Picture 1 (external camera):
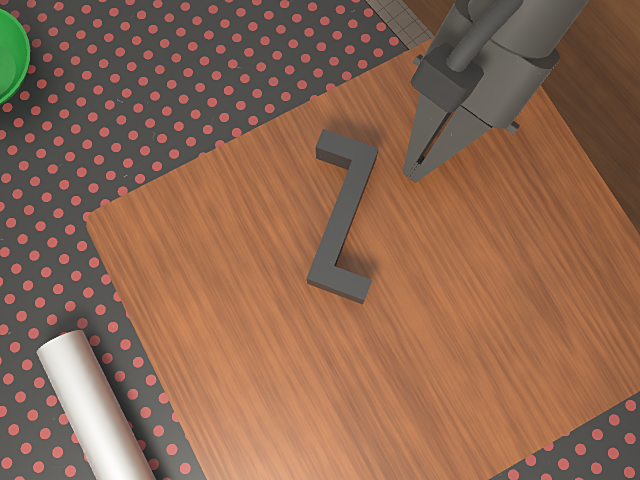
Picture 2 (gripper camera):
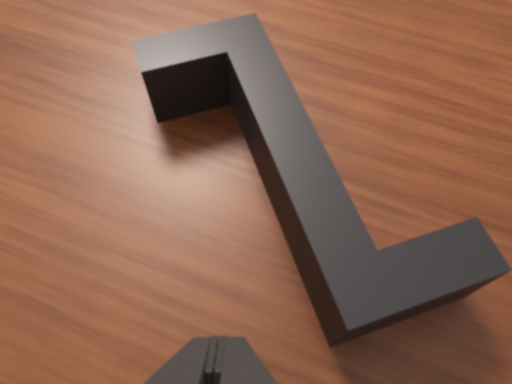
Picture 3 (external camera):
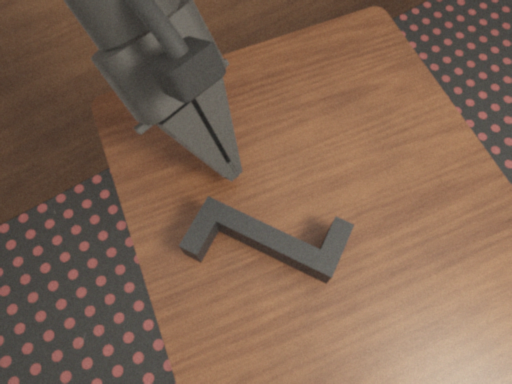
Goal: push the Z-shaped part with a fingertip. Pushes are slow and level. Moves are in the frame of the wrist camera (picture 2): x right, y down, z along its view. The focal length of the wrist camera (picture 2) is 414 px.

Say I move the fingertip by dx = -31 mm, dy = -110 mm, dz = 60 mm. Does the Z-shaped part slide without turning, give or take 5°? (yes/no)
no
